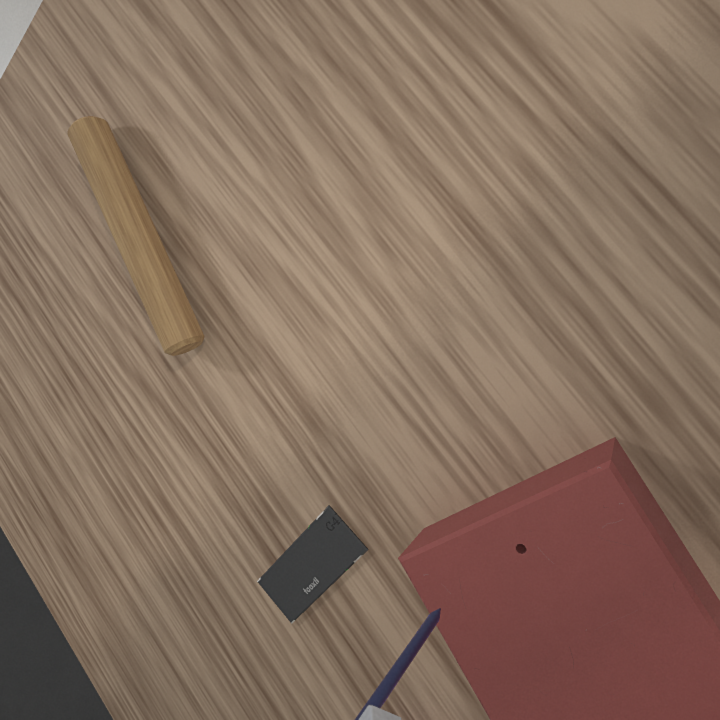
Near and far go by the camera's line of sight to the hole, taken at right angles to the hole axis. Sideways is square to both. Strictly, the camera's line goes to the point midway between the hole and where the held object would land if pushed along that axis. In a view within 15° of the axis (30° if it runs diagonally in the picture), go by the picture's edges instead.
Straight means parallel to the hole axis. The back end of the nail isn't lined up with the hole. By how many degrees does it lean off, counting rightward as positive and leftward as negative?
-2°

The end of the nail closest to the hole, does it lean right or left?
It leans right.

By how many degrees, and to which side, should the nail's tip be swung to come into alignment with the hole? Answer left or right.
2 degrees, left

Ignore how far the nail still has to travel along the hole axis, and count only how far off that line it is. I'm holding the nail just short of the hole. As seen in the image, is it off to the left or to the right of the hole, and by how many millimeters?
To the left, 8.6 mm

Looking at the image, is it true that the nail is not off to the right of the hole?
Yes

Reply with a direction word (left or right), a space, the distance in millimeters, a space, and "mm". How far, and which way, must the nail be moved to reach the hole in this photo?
right 8.6 mm
